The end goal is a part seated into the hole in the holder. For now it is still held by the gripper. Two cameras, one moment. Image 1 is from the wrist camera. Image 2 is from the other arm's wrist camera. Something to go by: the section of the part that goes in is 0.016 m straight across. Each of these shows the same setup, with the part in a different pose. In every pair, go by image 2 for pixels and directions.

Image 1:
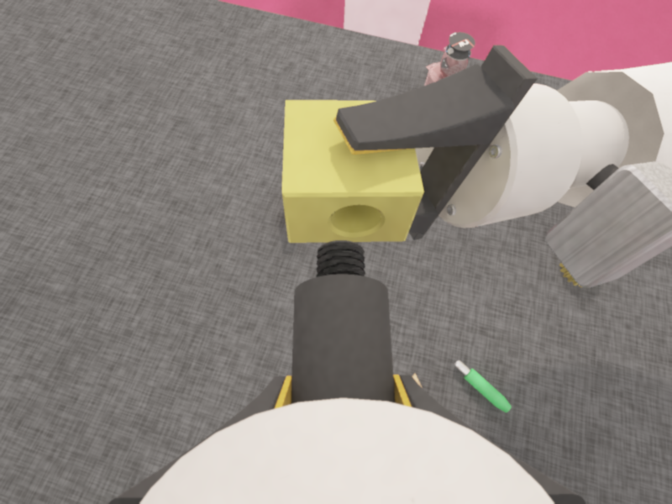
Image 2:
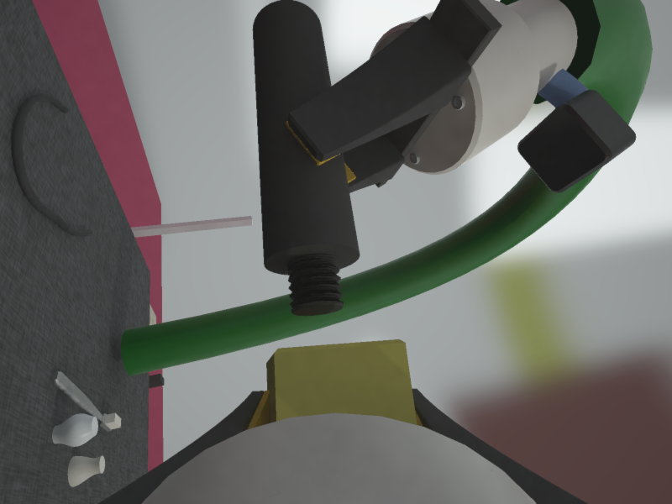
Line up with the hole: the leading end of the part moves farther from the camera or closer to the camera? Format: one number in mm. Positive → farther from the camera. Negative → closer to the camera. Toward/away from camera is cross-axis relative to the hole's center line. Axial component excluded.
-6.0

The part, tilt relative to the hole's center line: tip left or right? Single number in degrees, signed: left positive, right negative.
-2

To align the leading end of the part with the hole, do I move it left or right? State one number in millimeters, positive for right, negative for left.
0.8
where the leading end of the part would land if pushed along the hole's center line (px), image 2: (320, 352)

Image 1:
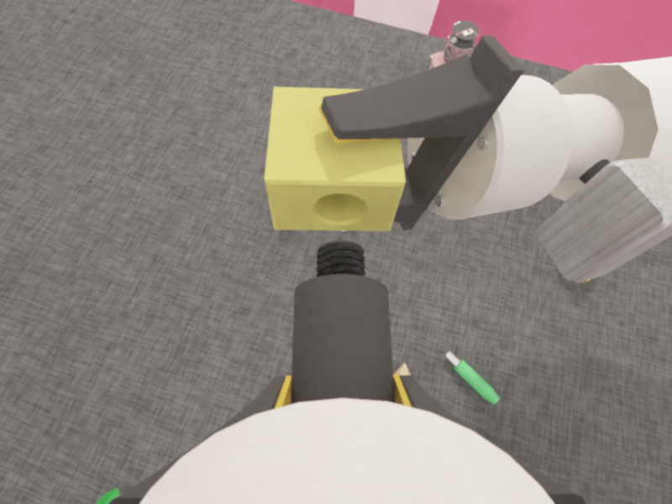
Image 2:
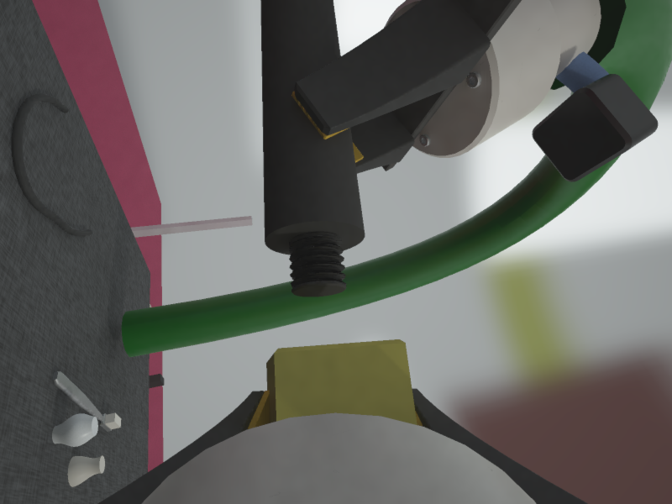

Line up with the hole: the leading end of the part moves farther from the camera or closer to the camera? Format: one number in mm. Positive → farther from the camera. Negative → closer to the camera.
0.0

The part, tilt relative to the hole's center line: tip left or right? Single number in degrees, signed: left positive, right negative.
0

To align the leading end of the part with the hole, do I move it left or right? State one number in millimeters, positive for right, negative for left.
0.0
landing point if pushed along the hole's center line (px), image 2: (323, 350)

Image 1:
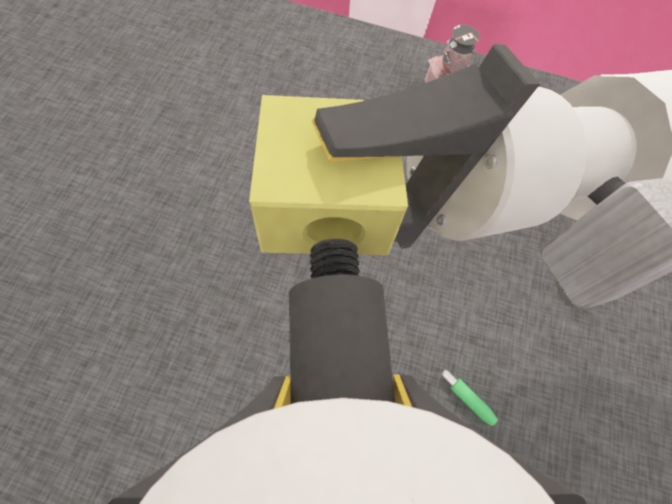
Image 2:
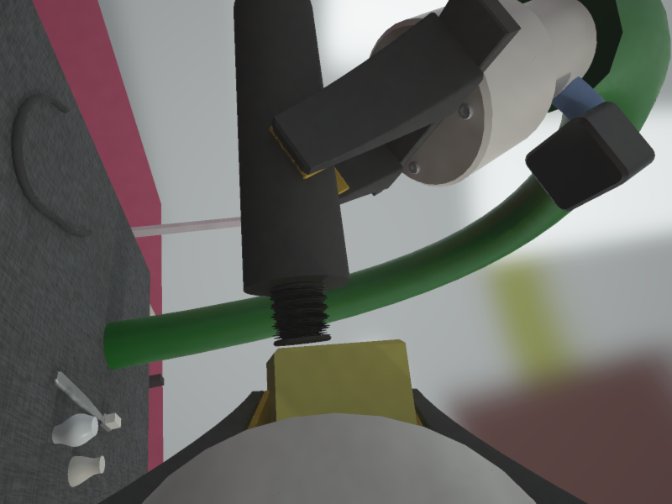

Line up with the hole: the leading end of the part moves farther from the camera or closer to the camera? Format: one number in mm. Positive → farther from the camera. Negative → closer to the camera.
1.1

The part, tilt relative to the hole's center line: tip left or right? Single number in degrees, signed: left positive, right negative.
-2

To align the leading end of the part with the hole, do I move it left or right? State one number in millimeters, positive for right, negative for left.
5.4
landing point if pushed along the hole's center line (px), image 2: (303, 352)

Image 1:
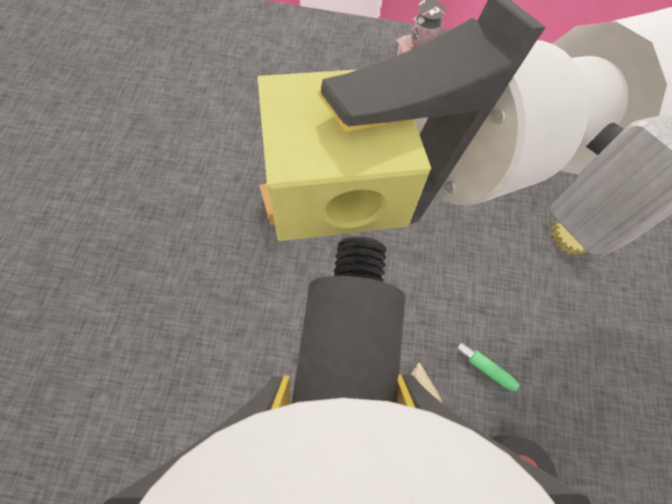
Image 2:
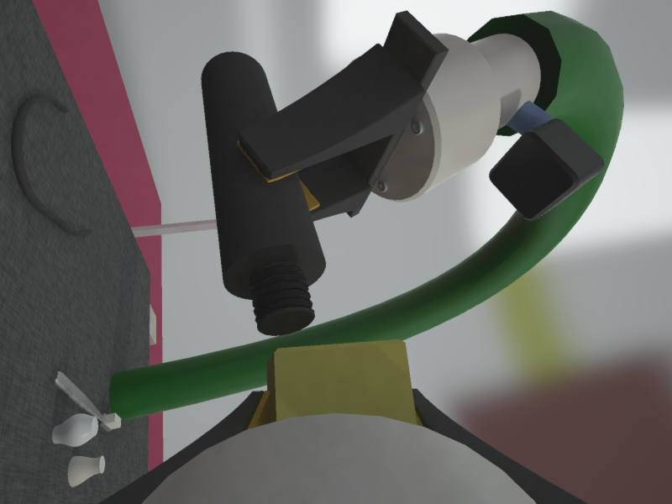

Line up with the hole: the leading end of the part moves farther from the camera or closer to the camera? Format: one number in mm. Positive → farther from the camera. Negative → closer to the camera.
3.2

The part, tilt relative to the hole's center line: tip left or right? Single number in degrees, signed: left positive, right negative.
-9

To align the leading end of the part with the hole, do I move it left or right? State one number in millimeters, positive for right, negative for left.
9.2
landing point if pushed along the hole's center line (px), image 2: (288, 352)

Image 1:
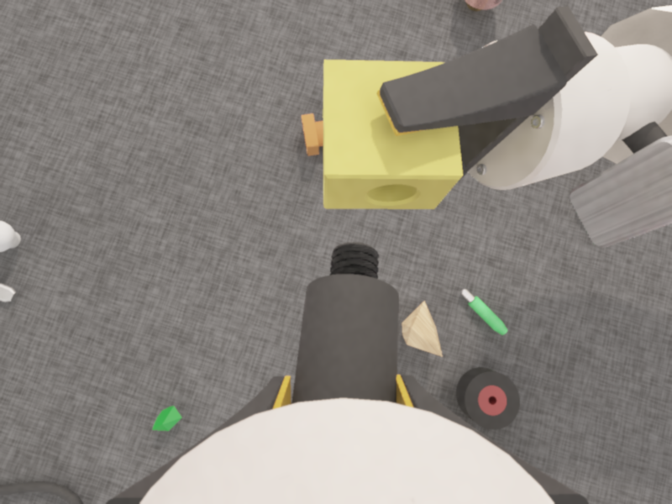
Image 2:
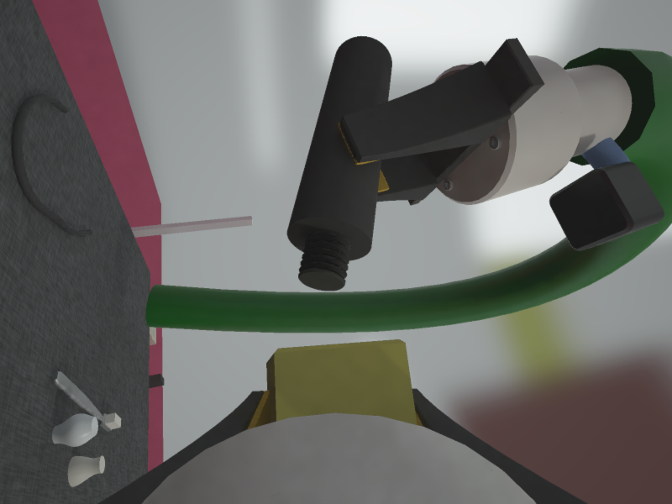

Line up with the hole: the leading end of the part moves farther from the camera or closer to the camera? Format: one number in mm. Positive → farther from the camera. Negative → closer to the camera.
-14.5

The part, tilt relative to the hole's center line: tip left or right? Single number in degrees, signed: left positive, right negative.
14

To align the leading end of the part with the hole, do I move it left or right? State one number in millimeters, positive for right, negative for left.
-0.8
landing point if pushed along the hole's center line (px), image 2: (326, 353)

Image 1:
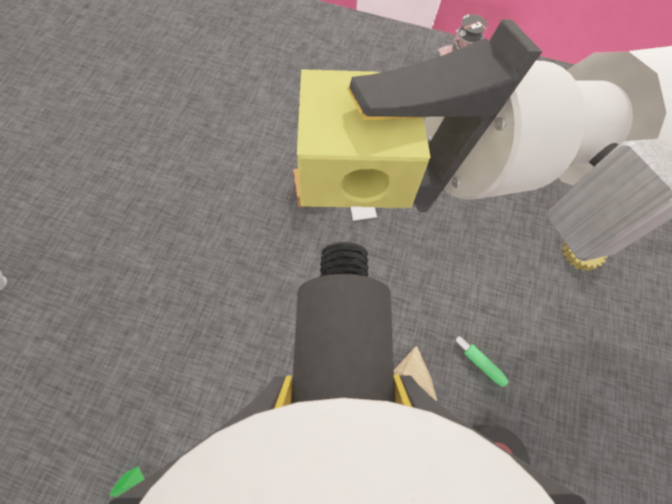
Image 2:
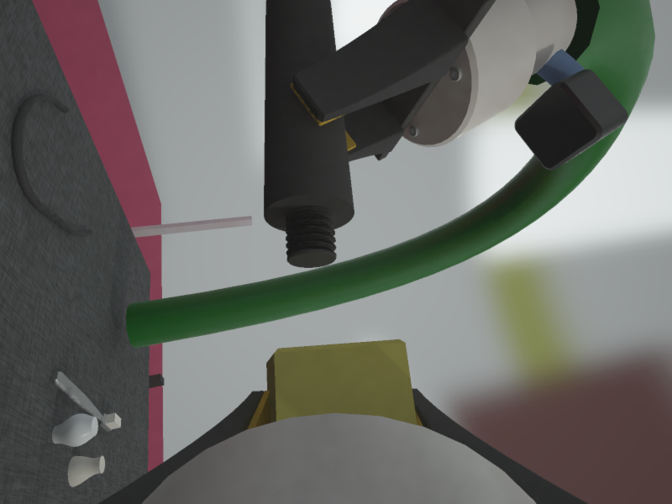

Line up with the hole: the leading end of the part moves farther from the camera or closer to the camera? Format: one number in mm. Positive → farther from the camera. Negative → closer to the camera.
-8.2

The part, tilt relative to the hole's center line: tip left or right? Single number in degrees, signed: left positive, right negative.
1

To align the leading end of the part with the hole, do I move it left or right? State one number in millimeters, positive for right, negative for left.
1.5
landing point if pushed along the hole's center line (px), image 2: (318, 352)
